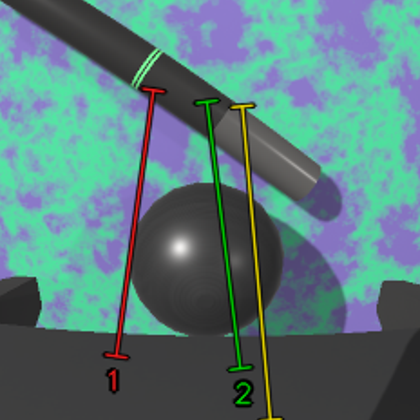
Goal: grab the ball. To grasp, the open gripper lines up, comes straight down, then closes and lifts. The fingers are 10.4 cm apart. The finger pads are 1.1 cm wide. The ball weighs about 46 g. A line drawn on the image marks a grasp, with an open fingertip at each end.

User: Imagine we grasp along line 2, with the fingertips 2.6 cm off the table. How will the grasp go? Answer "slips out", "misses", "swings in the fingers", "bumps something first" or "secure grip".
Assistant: secure grip
